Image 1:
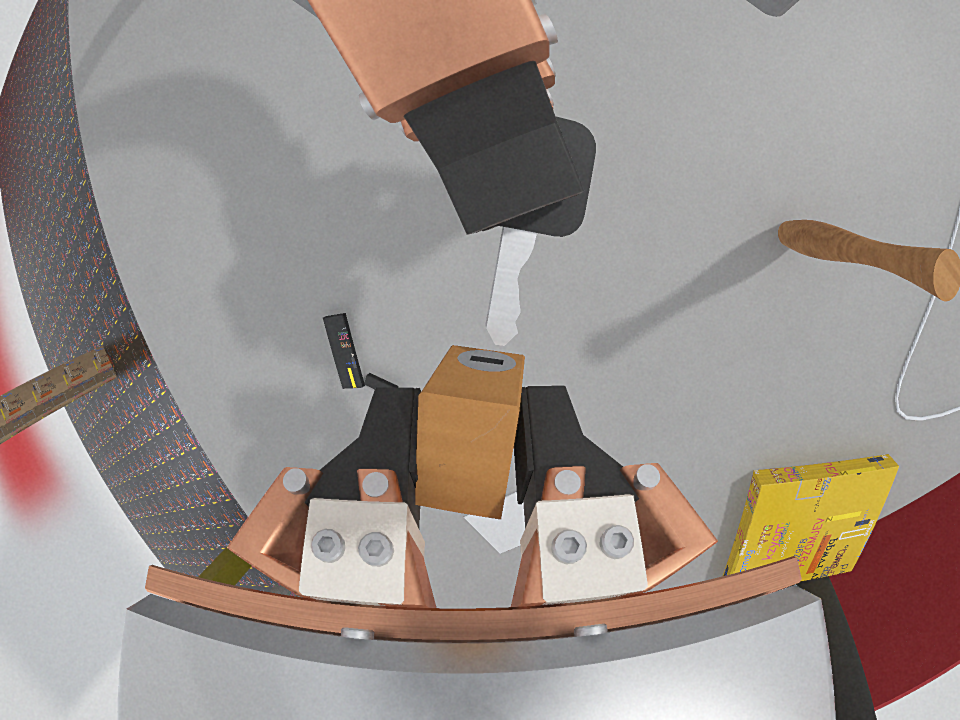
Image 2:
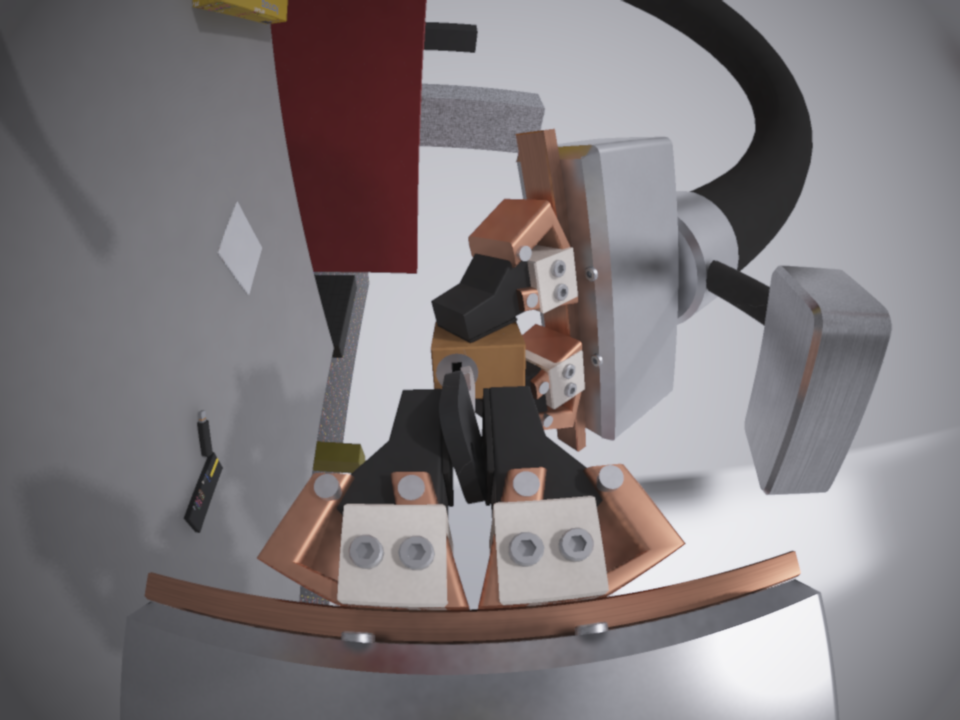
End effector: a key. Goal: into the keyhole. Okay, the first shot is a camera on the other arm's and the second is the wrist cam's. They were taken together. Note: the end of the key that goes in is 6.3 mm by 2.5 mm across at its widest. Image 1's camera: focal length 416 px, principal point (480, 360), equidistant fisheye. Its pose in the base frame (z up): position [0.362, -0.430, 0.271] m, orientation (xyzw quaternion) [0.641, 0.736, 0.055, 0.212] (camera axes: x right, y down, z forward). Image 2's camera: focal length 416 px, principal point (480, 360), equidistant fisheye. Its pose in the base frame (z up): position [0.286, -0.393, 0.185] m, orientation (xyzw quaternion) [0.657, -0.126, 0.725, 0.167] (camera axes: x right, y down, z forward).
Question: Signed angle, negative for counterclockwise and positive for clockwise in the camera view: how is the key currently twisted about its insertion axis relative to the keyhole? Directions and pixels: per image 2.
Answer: -11.8°
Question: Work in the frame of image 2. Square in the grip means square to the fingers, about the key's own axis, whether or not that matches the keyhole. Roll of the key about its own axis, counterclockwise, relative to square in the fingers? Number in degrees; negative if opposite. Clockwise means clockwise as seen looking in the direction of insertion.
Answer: 12.8
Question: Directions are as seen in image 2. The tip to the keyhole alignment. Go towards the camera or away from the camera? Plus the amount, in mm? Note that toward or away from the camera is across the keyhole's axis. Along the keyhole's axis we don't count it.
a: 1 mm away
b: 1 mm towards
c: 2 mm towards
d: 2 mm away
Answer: d
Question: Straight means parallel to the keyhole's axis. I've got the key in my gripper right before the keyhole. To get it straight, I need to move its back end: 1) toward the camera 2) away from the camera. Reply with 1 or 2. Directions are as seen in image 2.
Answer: 2
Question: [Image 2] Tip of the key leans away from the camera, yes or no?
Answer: Yes
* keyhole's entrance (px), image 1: (486, 360)
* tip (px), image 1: (499, 343)
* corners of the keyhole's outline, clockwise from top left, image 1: (471, 355), (503, 360), (502, 365), (469, 360)
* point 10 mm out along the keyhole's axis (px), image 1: (491, 314)
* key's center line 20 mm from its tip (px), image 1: (517, 243)
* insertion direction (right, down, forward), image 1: [-0.10, 0.93, 0.35]
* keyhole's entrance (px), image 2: (457, 373)
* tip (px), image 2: (468, 373)
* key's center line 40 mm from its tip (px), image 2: (464, 451)
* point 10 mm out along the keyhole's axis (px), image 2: (457, 389)
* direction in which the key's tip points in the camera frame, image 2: [-0.01, -0.35, 0.94]
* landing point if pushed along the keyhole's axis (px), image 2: (467, 365)
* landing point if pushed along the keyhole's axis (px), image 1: (496, 367)
